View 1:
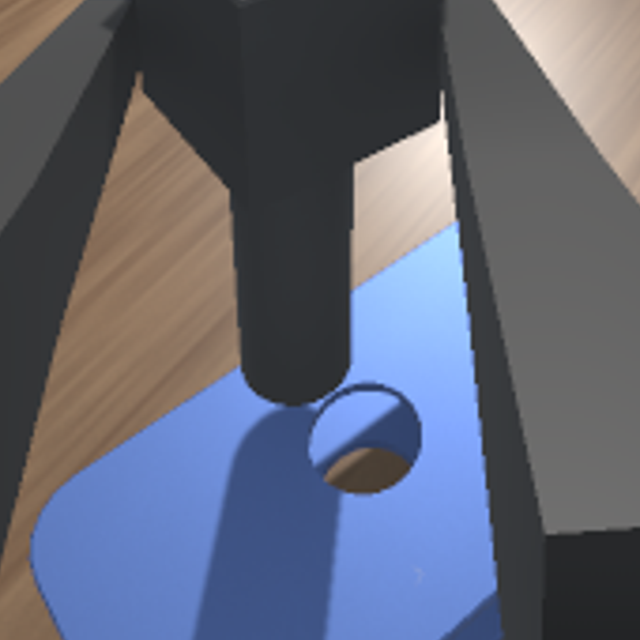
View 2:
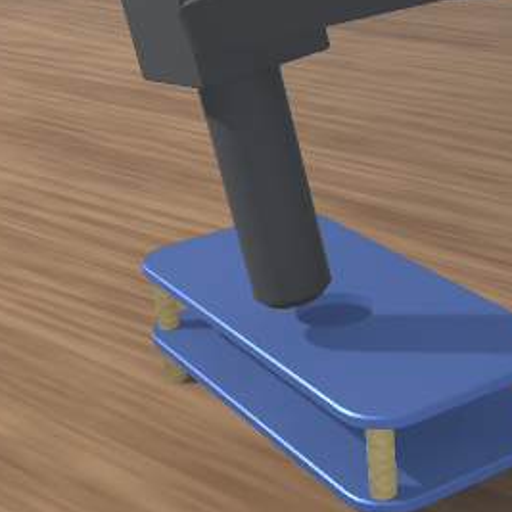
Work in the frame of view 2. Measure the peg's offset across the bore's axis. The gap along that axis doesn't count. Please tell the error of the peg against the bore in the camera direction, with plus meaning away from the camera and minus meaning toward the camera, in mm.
-8.7 mm
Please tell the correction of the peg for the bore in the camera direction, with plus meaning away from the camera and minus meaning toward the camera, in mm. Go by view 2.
+8.7 mm
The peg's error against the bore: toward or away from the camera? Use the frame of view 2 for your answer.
Toward
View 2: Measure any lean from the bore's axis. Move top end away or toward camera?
toward
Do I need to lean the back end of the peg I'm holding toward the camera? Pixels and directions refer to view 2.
Yes.
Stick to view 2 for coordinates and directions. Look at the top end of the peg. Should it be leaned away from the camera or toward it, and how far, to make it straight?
Toward the camera, 4 degrees
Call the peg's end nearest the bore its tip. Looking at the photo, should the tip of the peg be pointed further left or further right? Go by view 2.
It should be pointed further left.
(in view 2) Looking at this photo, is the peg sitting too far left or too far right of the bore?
It's sitting too far left.
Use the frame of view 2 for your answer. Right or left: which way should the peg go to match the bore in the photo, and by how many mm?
Right, 7.6 mm
